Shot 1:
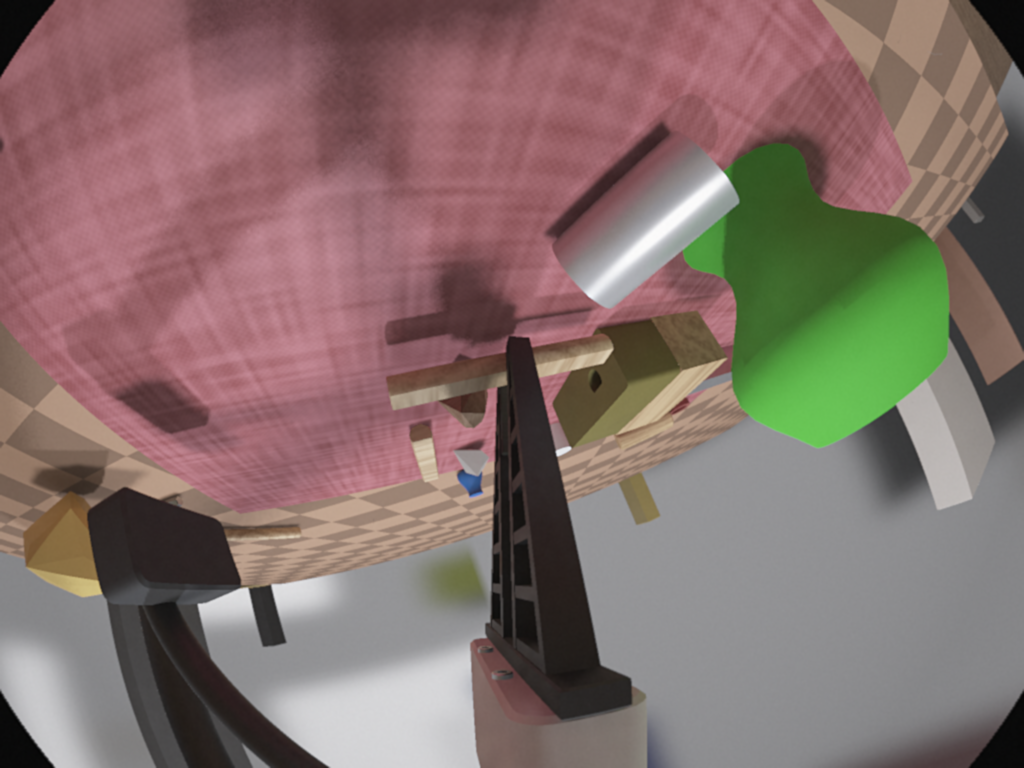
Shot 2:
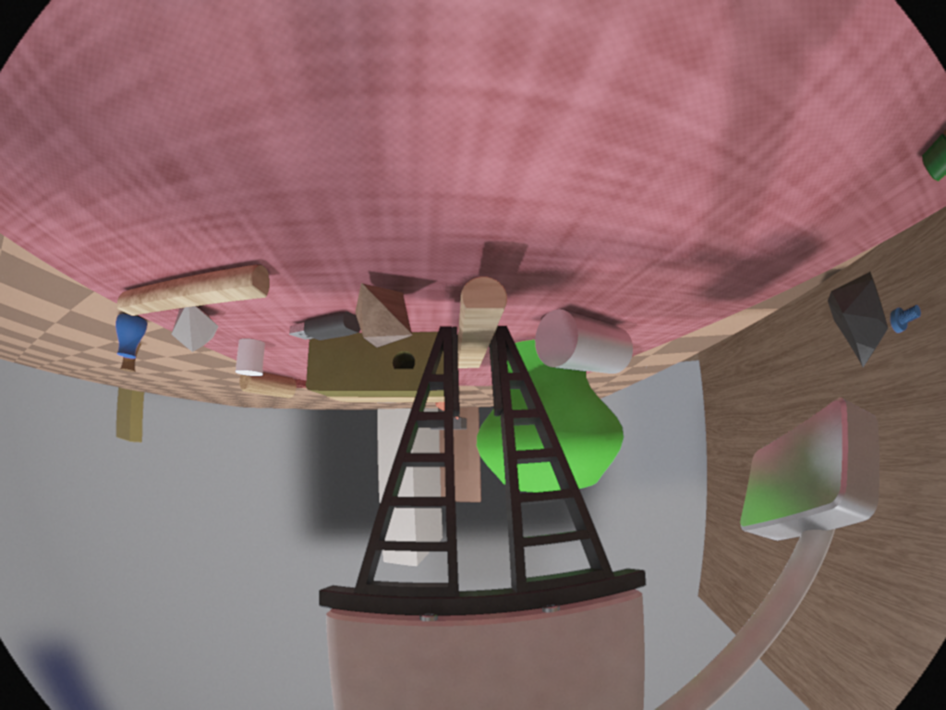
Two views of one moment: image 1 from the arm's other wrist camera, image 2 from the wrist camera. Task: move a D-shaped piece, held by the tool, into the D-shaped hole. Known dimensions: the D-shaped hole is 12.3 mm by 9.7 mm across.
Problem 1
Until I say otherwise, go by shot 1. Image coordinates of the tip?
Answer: (605, 348)
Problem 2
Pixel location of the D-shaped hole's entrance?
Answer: (595, 382)
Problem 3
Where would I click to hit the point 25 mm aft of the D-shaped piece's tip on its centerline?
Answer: (549, 360)
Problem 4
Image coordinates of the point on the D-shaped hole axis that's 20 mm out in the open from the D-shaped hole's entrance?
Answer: (558, 391)
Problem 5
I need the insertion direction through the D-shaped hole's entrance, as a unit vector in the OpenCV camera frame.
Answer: [0.93, -0.21, 0.32]
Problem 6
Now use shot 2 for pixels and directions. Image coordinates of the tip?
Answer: (468, 360)
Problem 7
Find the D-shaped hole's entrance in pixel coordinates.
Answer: (403, 362)
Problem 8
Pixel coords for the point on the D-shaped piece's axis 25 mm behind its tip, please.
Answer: (471, 349)
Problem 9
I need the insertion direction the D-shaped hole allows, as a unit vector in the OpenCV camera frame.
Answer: [-0.06, 0.22, 0.97]
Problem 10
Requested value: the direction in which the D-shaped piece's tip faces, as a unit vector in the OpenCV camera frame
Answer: [-0.06, 0.22, 0.97]
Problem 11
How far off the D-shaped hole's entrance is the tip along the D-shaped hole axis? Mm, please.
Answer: 10.7 mm
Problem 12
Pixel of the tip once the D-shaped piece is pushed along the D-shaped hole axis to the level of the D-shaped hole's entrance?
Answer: (467, 364)
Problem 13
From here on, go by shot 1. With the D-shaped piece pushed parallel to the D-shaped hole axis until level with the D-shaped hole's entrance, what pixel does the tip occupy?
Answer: (626, 344)
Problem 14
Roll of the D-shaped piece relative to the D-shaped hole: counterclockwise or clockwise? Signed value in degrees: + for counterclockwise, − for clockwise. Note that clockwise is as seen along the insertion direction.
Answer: 0
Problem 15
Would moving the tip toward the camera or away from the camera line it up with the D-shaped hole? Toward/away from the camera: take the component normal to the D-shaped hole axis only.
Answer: away
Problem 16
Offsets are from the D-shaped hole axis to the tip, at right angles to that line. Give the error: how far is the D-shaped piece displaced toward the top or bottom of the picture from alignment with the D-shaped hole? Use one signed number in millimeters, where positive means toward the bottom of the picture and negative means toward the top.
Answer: -12.9 mm
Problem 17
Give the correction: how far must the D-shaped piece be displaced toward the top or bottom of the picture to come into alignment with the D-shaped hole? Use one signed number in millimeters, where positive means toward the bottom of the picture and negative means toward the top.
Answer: +12.9 mm
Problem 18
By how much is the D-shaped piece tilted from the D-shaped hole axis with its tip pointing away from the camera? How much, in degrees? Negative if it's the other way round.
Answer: 0
